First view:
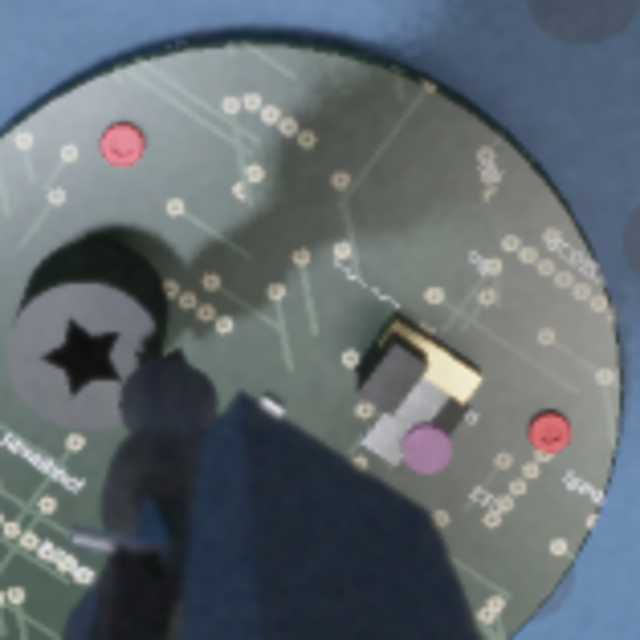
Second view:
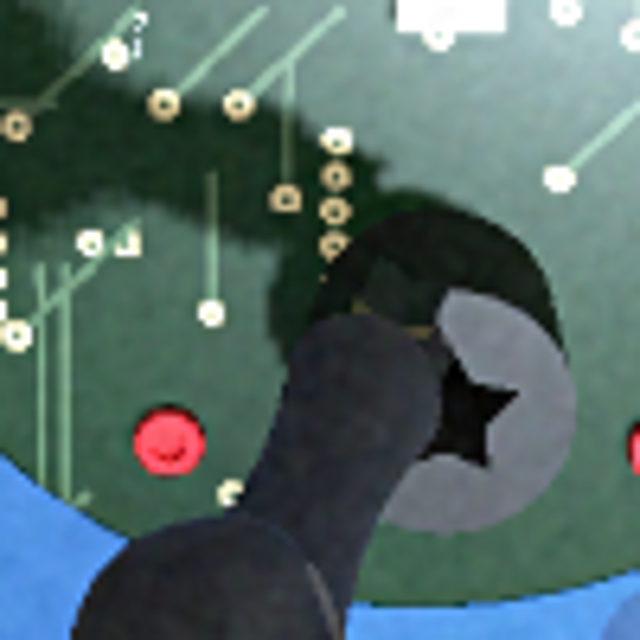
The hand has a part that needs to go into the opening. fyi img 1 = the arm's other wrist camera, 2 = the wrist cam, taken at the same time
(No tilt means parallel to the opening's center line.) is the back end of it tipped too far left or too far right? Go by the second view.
left
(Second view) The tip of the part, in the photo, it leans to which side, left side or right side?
right
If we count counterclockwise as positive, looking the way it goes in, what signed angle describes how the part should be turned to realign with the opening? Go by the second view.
-20°
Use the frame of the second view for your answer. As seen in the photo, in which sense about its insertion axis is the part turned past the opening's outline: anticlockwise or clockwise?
anticlockwise
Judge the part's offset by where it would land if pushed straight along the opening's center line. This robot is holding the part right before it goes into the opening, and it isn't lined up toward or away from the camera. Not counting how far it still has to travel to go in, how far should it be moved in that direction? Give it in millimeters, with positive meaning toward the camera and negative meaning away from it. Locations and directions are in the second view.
-7.1 mm
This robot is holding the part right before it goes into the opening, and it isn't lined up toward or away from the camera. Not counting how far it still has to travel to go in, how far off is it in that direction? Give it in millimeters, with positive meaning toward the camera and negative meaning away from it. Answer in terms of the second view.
+7.1 mm
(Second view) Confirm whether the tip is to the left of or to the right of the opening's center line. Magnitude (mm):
1.5 mm left
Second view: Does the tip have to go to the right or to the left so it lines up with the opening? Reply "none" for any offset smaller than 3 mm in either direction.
none
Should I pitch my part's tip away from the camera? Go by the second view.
No.
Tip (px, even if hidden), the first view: (158, 376)
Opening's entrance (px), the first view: (84, 357)
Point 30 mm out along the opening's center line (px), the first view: (58, 473)
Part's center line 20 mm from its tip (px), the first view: (173, 417)
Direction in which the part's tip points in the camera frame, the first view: [-0.11, -0.08, 0.99]
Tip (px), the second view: (404, 306)
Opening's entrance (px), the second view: (446, 413)
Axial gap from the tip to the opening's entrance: 0.7 mm
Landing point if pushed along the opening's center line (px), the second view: (403, 302)
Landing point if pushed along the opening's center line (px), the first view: (158, 374)
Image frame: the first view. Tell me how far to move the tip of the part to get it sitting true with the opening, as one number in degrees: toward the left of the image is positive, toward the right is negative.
-5°
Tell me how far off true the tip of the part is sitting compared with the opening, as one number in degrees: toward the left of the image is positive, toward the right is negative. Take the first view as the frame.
5°
